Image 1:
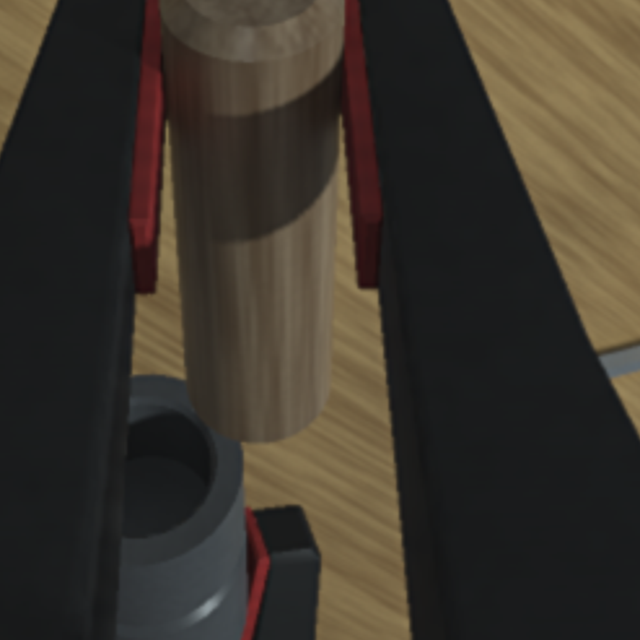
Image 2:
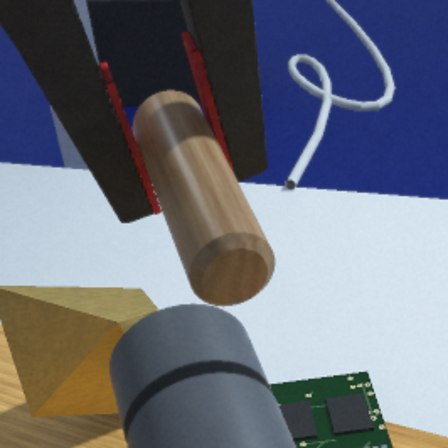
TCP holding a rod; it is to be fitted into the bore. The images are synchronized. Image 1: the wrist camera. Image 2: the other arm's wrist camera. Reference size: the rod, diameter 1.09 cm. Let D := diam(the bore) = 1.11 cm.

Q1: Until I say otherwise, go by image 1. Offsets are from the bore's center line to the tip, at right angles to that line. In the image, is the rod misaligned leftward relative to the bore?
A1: No
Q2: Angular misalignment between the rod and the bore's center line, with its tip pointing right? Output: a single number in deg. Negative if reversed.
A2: 0
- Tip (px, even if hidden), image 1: (258, 387)
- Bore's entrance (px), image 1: (141, 464)
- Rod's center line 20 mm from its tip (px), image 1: (255, 206)
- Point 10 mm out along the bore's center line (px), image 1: (133, 389)
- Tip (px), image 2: (235, 277)
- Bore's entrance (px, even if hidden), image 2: (180, 361)
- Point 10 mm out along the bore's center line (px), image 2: (162, 306)
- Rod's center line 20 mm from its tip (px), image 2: (196, 189)
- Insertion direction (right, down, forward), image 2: [0.26, 0.69, -0.67]
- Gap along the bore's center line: 10.1 mm
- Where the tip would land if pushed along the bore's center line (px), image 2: (259, 331)
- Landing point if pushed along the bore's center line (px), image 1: (260, 463)
